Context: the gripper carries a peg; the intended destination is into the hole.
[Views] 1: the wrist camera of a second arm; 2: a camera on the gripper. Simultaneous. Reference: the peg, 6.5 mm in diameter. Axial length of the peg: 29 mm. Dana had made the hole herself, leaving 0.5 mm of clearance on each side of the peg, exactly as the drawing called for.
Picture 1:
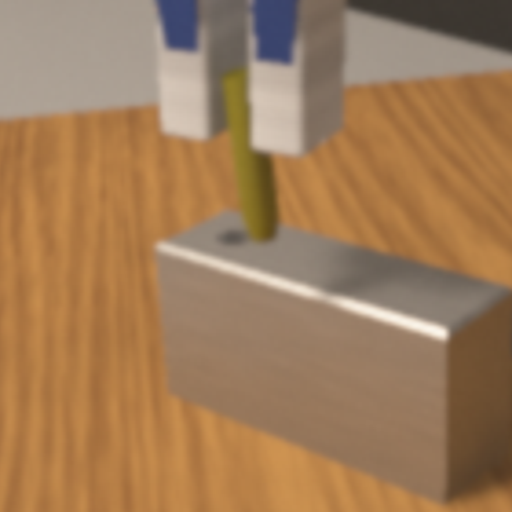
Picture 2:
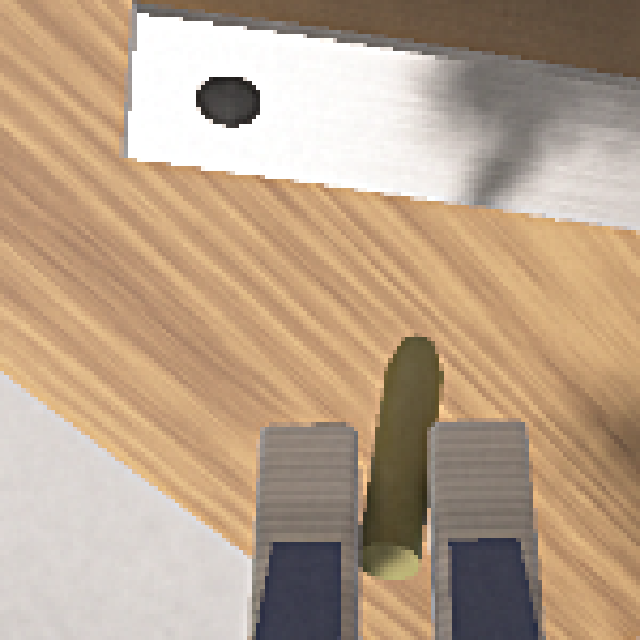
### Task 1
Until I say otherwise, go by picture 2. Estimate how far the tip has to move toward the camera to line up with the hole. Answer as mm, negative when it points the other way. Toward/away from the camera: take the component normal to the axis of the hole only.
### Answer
22.4

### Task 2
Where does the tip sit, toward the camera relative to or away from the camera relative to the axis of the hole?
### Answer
Away

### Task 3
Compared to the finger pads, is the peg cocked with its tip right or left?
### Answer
Right

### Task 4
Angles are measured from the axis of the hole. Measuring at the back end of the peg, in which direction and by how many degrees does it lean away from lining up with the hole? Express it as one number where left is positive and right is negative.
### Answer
+5.1°

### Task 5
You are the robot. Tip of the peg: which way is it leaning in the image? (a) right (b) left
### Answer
a
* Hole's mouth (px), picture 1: (235, 237)
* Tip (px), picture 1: (264, 238)
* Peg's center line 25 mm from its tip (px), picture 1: (244, 96)
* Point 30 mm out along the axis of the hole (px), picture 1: (226, 89)
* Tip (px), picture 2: (417, 348)
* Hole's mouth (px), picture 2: (228, 101)
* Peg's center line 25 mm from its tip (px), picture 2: (392, 530)
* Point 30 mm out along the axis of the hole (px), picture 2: (197, 299)
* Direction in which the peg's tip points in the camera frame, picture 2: [0.14, -0.73, 0.66]
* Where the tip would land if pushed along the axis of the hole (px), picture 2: (418, 264)
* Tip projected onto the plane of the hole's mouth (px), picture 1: (267, 309)

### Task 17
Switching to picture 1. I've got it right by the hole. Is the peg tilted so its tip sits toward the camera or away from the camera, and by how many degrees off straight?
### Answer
Tip toward the camera, 2.4°

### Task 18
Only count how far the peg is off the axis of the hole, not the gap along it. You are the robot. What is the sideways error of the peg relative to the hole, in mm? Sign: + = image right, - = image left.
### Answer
+5.2 mm

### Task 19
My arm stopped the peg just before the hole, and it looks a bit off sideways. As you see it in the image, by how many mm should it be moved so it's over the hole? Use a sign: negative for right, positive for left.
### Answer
+5.2 mm
